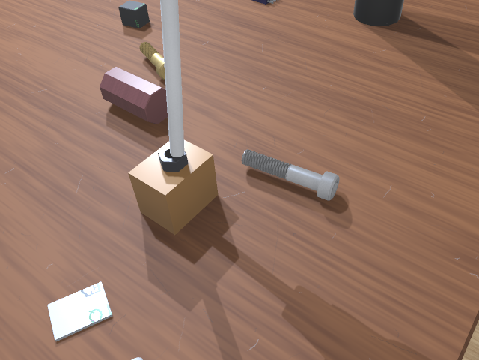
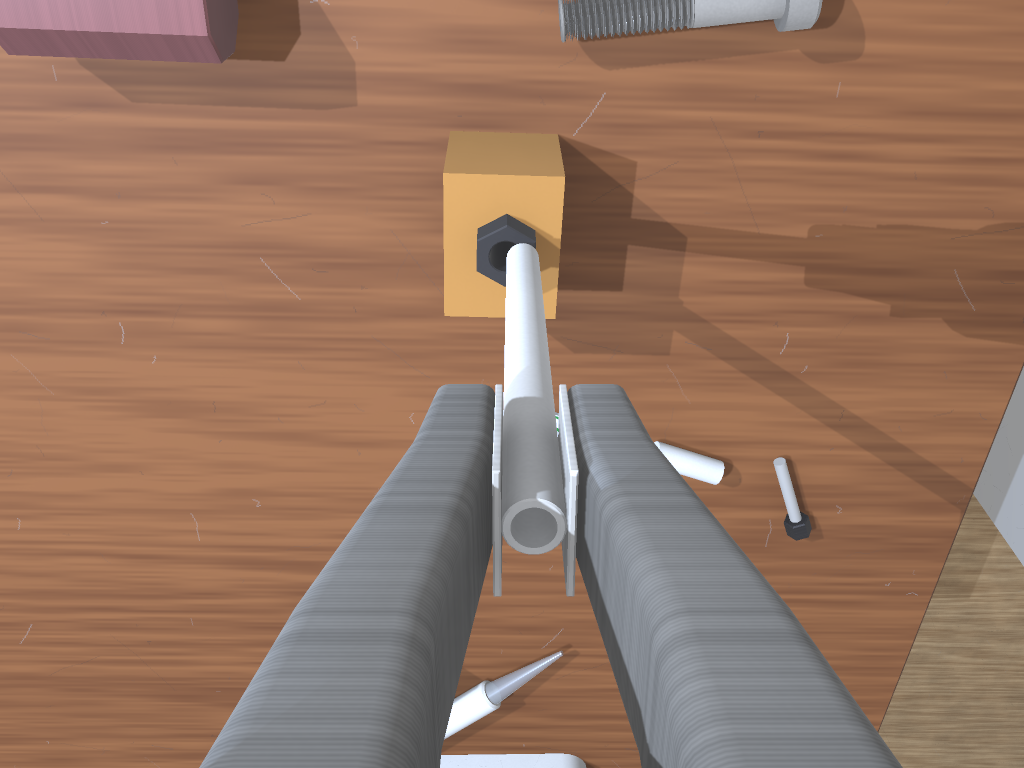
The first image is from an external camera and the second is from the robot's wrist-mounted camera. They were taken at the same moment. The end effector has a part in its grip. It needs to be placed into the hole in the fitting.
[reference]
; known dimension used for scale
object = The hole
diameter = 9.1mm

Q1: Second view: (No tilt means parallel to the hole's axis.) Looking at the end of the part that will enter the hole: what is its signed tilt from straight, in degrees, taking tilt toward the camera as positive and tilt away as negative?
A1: -9°
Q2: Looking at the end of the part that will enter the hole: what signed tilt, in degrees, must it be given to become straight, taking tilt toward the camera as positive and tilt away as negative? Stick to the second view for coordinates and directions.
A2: 9°
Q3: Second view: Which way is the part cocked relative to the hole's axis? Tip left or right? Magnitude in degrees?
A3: 0°
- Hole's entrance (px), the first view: (172, 153)
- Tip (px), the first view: (177, 153)
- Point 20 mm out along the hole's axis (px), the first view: (166, 128)
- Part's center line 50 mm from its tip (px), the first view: (173, 77)
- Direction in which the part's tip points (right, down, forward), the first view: [-0.04, 0.80, 0.60]
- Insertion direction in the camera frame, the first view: [0.05, 0.71, 0.70]
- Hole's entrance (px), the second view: (505, 257)
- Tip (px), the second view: (522, 259)
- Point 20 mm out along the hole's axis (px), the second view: (506, 289)
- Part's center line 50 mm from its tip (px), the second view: (525, 319)
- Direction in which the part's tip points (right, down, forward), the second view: [0.00, -0.40, 0.92]
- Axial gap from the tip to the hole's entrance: 2.1 mm
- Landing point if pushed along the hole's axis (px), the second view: (522, 255)
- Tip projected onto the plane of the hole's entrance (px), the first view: (177, 155)
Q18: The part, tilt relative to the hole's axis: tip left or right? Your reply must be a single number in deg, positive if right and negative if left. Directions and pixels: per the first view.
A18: -7
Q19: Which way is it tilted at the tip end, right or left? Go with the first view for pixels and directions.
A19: left
